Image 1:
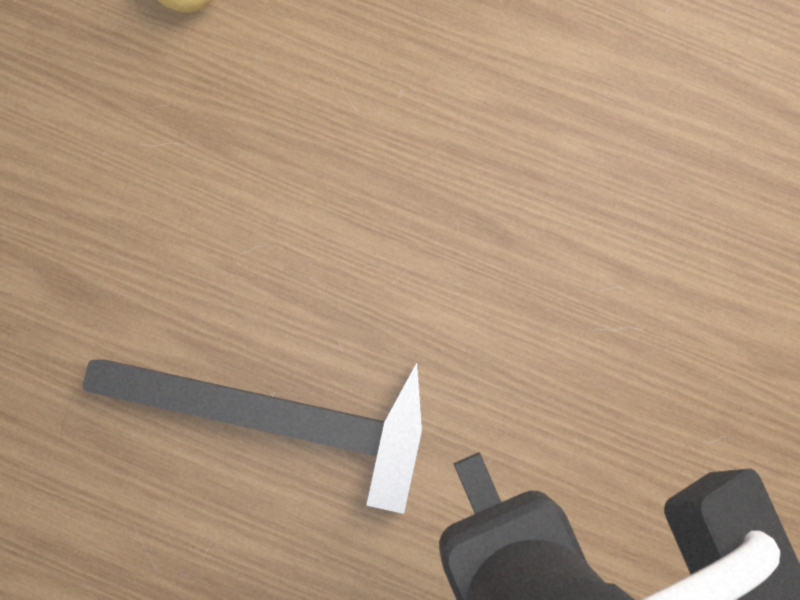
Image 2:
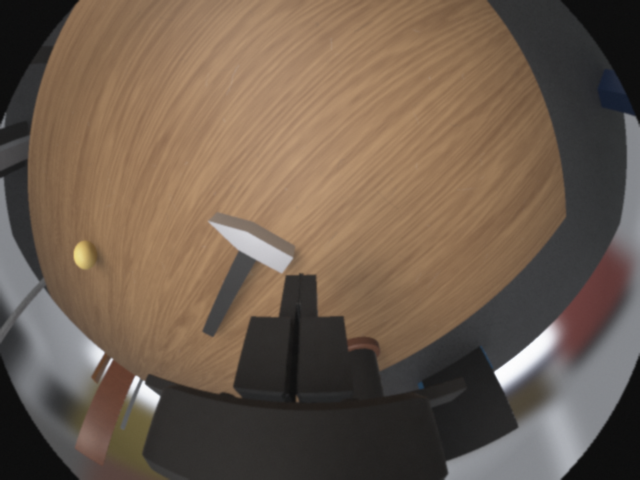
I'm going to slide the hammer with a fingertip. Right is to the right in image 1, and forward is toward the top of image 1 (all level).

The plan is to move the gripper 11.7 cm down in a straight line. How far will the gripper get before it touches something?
All the way
